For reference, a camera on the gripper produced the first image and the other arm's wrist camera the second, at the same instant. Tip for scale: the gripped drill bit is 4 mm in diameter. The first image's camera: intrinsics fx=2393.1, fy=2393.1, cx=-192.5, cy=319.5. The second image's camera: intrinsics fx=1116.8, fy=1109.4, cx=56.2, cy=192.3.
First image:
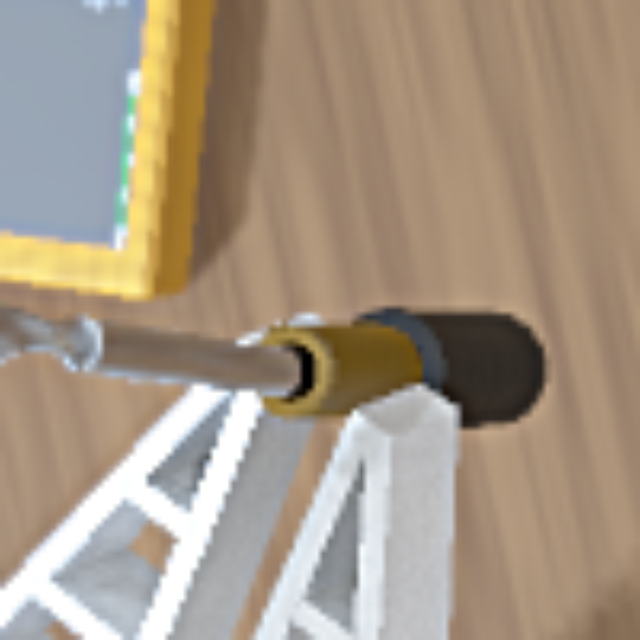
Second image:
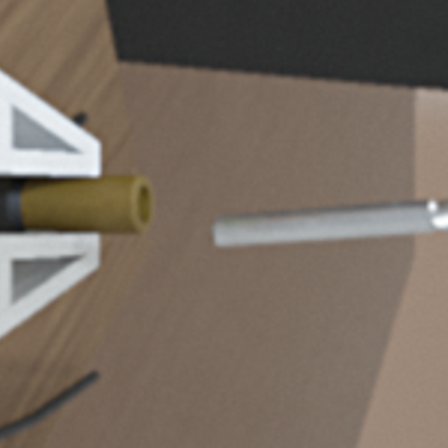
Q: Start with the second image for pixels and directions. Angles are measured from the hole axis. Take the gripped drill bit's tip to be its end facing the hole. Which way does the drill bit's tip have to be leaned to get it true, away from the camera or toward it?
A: Away
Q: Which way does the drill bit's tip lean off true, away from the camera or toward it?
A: Toward
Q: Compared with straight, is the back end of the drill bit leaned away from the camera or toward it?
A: Away from the camera
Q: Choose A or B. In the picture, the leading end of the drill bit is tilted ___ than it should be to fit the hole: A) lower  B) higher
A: A
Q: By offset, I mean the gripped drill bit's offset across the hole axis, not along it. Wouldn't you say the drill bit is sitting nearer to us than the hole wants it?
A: No
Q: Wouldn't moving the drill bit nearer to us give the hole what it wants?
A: Yes
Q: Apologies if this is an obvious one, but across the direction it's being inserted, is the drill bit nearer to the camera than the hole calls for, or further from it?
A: further
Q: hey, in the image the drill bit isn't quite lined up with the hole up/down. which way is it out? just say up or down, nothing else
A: down
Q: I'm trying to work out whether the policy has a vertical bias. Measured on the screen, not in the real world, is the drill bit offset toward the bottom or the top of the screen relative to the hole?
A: Bottom
